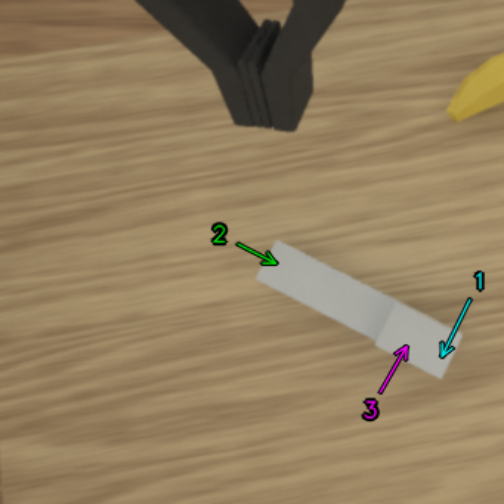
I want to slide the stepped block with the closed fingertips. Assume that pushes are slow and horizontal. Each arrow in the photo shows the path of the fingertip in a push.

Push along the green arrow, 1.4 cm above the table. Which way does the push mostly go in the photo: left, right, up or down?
right

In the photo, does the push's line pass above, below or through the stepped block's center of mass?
Through it

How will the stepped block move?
It slides along with almost no turn.
